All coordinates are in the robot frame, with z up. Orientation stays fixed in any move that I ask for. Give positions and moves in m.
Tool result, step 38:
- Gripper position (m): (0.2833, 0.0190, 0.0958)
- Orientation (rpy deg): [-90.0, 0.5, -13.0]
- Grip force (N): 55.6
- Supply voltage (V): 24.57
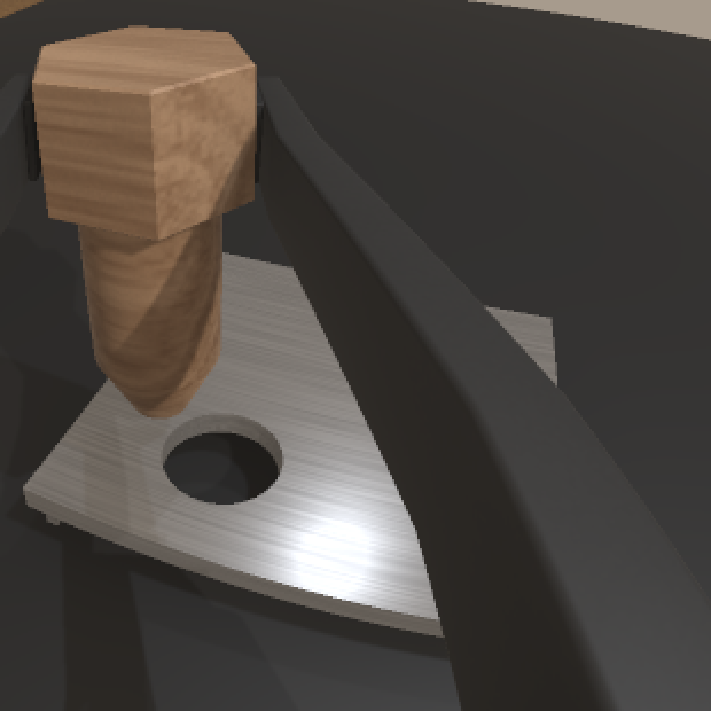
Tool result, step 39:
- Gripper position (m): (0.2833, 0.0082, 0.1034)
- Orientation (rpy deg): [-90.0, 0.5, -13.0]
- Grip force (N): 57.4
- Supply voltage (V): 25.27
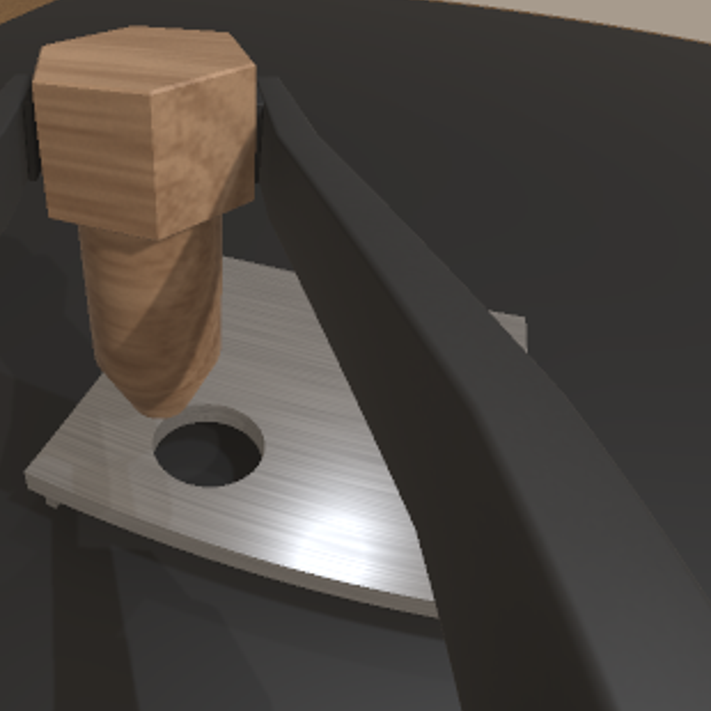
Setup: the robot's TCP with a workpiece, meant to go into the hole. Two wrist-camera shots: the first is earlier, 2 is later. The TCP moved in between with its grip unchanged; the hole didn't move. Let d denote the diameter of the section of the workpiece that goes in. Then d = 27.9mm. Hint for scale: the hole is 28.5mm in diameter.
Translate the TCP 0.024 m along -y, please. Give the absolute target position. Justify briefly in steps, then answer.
Now at (0.2833, 0.0082, 0.1034)
Move by (0.0000, -0.0240, 0.0000)
x: 0.2833 + 0.0000 = 0.2833
y: 0.0082 - 0.0240 = -0.0158
z: 0.1034 + 0.0000 = 0.1034
=> (0.2833, -0.0158, 0.1034)
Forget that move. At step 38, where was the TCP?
(0.2833, 0.0190, 0.0958)
